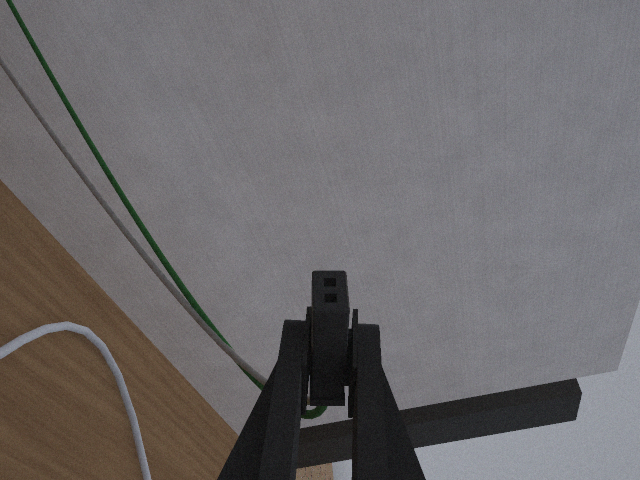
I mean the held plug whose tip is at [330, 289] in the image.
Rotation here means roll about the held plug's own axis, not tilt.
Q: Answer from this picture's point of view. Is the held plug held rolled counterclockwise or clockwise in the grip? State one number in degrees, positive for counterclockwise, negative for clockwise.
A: 5
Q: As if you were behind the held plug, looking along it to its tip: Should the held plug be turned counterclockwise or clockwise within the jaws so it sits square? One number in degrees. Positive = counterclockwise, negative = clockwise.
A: 5
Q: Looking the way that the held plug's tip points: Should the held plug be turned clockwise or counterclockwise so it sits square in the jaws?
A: Counterclockwise
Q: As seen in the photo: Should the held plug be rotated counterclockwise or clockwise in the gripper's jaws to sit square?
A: Clockwise
